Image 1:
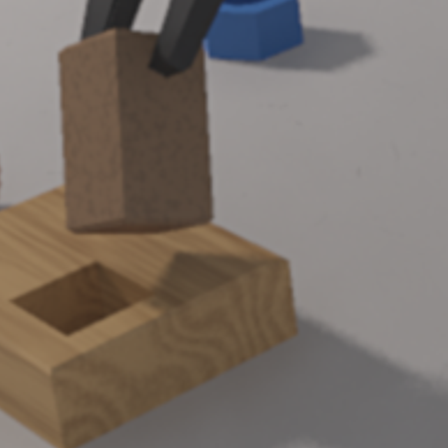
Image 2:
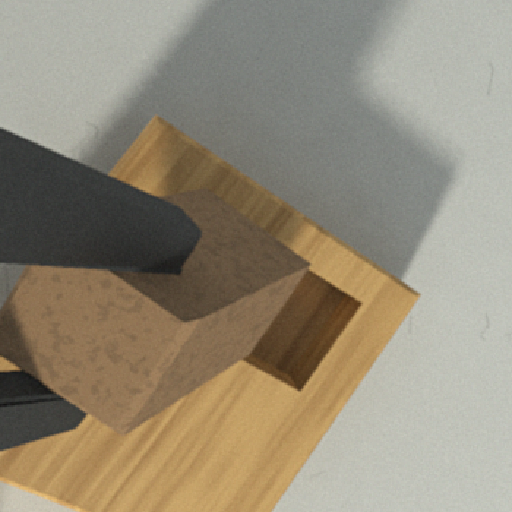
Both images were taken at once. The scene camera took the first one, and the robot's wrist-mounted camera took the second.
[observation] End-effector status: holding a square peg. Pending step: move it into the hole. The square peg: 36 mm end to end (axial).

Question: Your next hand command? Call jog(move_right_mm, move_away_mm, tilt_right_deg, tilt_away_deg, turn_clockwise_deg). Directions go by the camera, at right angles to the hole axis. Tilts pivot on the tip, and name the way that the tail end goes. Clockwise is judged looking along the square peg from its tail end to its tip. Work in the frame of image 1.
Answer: jog(-12.8, -4.4, -6, -32, 1)
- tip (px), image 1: (140, 229)
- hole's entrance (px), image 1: (82, 297)
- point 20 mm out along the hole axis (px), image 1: (65, 202)
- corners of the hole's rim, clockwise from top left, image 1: (7, 300), (96, 260), (157, 294), (67, 337)
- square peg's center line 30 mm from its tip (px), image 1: (132, 71)
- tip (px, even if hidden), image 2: (231, 272)
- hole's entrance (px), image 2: (284, 318)
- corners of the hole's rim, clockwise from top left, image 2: (267, 242), (362, 303), (300, 391), (198, 336)
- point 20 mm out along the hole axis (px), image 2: (302, 338)
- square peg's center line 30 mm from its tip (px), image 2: (114, 320)
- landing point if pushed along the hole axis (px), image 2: (226, 266)
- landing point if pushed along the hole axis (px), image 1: (147, 275)
